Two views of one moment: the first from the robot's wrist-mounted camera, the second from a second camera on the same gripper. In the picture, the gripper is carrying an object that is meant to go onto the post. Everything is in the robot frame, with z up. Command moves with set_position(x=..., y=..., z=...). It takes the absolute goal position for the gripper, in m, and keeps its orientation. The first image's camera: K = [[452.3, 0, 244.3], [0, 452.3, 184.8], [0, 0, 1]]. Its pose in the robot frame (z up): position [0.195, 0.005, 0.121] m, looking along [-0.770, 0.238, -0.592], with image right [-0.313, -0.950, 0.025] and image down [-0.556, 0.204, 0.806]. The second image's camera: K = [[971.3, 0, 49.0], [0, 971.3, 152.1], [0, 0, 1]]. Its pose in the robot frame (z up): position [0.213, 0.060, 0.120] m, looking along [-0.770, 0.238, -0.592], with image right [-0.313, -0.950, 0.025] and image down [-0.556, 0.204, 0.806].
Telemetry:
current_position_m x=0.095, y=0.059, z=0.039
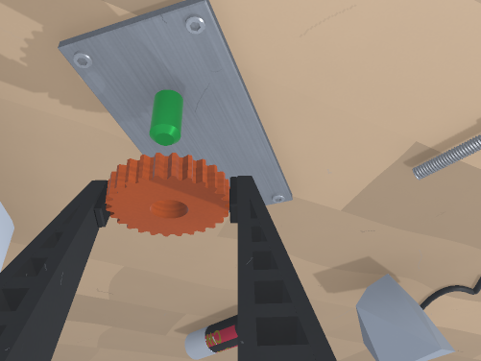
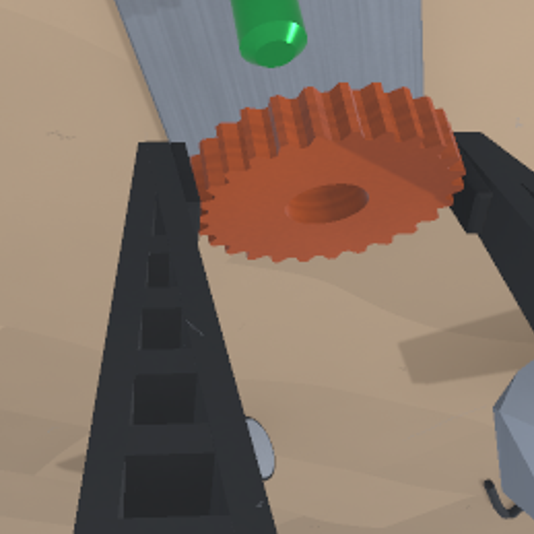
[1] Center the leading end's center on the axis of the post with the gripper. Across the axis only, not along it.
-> set_position(x=0.097, y=0.061, z=0.039)
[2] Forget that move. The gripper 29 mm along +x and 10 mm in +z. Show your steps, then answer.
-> Now at x=0.095, y=0.059, z=0.039
Move by x=0.029, y=0.000, z=0.010
x: 0.095 + 0.029 = 0.124
y: 0.059 + 0.000 = 0.059
z: 0.039 + 0.010 = 0.049
=> set_position(x=0.124, y=0.059, z=0.049)
